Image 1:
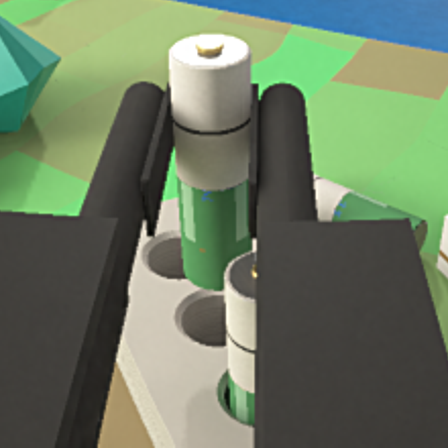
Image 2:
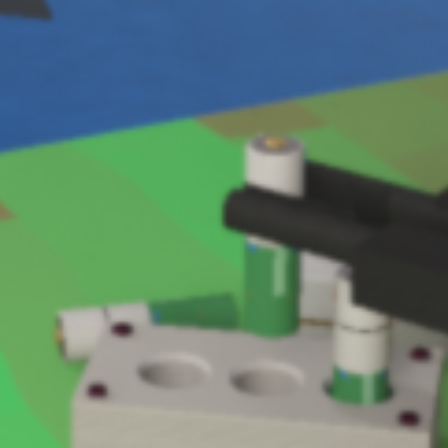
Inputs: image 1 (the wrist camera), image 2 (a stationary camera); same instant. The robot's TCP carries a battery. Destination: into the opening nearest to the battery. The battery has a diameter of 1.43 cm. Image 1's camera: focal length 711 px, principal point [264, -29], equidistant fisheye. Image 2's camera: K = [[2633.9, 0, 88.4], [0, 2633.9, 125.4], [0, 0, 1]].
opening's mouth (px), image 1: [218, 315]
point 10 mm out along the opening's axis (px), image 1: [216, 283]
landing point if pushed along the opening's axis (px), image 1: [220, 318]
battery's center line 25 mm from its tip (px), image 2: [273, 236]

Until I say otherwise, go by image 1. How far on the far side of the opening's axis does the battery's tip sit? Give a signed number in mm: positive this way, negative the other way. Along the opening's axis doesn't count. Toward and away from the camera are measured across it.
-0.8
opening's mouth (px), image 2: [266, 378]
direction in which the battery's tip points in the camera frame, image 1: [0.00, 0.95, 0.30]
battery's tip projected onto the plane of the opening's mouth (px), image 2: [270, 378]
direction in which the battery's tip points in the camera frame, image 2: [0.00, 0.92, 0.38]
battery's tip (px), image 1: [218, 269]
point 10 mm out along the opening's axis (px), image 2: [267, 343]
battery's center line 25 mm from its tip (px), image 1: [214, 170]

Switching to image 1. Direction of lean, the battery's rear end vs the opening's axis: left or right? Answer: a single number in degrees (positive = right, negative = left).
0
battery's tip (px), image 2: [271, 326]
